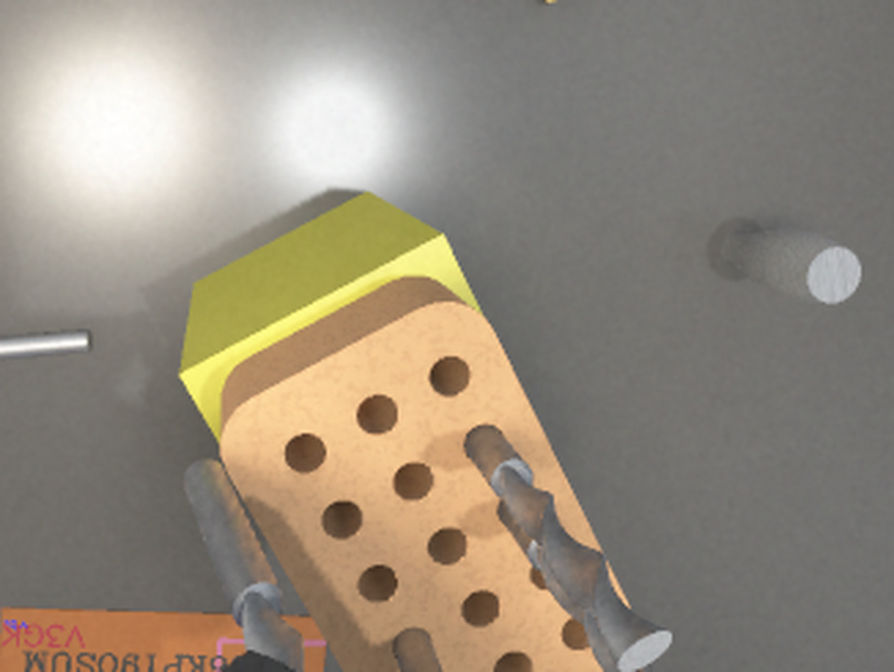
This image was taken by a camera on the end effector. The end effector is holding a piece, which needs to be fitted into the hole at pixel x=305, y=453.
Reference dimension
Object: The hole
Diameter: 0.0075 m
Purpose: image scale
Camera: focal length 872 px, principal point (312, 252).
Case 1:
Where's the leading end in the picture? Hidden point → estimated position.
(203, 476)
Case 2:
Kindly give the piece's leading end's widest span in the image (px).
34
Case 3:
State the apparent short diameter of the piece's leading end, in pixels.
29
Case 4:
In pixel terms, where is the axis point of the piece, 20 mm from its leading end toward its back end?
(230, 540)
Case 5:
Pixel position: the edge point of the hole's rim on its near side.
(303, 434)
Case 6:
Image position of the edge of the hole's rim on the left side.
(284, 456)
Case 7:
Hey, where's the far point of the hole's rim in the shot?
(307, 473)
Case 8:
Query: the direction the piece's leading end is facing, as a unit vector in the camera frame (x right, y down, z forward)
[-0.32, -0.25, 0.91]
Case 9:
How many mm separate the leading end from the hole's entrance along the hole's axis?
4.4 mm
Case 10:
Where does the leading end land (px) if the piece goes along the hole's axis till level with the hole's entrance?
(204, 465)
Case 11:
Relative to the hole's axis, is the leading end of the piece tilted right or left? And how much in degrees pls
12.3° left
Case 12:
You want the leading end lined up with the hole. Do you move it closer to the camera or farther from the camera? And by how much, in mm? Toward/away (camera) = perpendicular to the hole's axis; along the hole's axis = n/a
0.1 mm closer
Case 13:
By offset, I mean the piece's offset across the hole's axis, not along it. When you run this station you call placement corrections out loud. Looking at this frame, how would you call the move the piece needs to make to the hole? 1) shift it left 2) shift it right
2
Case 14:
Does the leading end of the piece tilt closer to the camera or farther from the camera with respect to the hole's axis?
Closer
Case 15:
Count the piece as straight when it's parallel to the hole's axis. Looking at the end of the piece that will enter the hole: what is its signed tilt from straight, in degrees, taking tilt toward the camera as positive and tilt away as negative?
6.5°
